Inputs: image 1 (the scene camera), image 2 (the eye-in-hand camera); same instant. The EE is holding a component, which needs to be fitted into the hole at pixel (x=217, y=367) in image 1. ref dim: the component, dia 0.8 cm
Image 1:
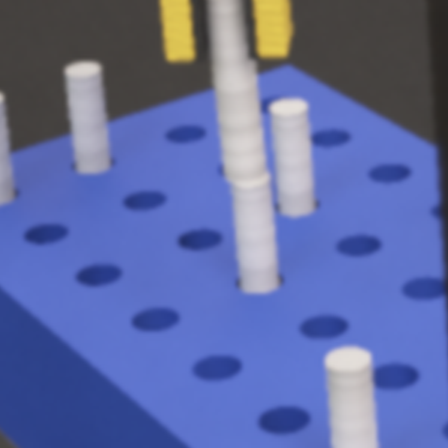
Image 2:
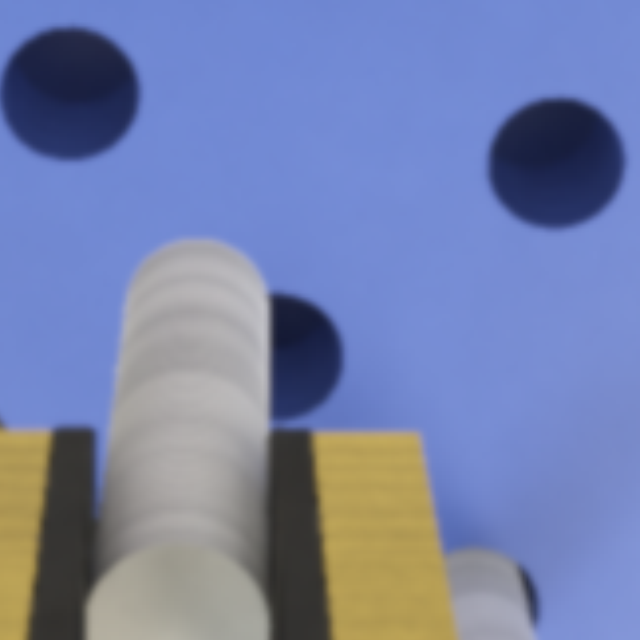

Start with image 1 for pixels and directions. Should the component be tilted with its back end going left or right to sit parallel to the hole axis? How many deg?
right, 1°
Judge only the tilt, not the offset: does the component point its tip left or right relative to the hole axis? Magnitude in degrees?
right, 1°
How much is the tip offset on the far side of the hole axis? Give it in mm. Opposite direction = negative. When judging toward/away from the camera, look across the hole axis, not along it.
-1
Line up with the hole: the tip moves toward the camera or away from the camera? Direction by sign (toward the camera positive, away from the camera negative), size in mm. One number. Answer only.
-1
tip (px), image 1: (246, 174)
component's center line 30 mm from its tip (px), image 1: (229, 28)
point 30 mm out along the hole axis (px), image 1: (204, 229)
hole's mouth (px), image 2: (69, 94)
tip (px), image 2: (197, 305)
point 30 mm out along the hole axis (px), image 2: (47, 242)
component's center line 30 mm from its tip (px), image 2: (181, 547)
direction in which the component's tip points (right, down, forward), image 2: [-0.02, -0.19, 0.98]
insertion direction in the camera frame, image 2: [-0.05, -0.19, 0.98]
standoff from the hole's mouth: 41 mm
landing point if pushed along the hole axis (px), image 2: (196, 89)
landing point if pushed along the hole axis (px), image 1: (263, 365)
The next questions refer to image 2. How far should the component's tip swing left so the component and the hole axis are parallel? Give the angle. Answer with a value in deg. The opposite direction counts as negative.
1
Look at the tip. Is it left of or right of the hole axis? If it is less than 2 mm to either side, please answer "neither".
right
